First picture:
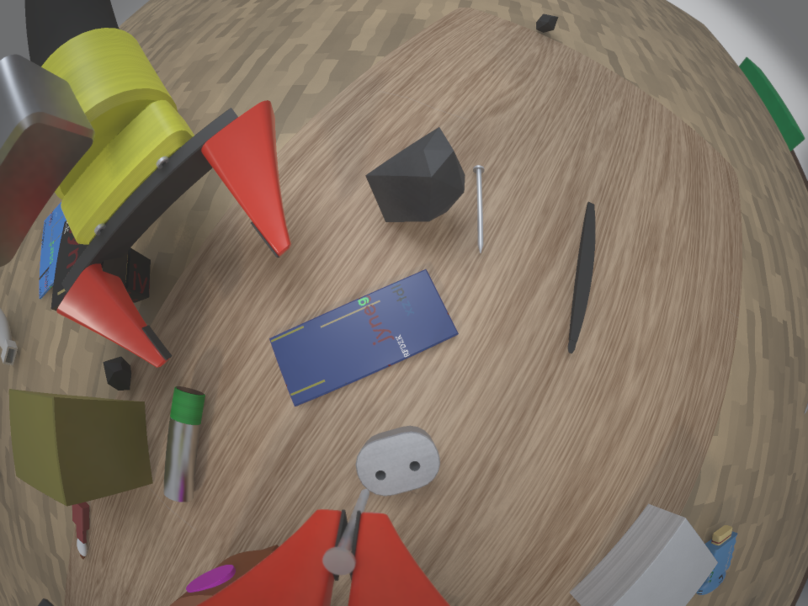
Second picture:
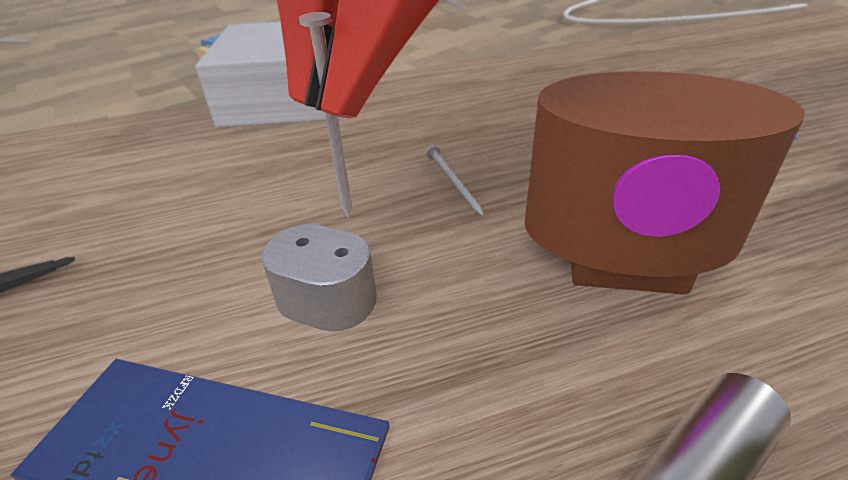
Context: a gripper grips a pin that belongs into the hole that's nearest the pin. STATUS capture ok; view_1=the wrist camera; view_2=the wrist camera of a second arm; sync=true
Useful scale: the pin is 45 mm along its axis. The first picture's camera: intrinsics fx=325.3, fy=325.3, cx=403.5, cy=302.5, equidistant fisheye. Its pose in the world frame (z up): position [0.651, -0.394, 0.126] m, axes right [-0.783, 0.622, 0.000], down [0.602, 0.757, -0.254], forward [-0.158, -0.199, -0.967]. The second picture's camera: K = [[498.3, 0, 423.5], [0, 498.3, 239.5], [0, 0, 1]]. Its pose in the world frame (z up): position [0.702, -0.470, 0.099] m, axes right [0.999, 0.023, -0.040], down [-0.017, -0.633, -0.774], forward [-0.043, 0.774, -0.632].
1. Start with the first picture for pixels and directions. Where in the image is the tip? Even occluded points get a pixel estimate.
(366, 489)

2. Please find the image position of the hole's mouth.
(380, 475)

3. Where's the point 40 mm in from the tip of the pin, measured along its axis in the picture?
(343, 549)

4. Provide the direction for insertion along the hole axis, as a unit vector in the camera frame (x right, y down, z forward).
[0.00, 0.25, 0.97]

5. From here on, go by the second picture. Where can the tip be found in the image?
(348, 217)

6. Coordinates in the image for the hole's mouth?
(341, 252)

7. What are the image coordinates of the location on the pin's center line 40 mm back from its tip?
(319, 45)

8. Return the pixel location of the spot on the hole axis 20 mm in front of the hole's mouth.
(328, 186)

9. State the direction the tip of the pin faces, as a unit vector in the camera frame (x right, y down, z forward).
[0.04, 0.77, 0.63]

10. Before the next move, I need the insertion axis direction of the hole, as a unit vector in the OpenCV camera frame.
[0.04, 0.77, 0.63]

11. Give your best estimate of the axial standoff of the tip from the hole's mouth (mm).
11.7 mm

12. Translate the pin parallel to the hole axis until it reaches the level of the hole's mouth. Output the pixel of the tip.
(355, 254)

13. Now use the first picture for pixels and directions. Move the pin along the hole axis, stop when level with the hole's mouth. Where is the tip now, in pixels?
(370, 479)

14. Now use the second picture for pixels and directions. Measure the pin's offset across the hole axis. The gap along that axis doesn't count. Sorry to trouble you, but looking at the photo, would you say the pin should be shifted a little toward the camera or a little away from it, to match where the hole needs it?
away

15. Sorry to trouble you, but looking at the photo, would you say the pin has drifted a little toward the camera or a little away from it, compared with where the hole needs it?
toward

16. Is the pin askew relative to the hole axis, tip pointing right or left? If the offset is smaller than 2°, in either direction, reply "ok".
ok

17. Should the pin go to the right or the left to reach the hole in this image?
The left

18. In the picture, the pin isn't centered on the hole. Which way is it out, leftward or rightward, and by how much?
Rightward, 3.2 mm

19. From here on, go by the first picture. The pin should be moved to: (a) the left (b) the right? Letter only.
b

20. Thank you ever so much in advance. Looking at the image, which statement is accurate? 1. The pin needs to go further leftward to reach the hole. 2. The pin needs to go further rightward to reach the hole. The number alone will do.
2
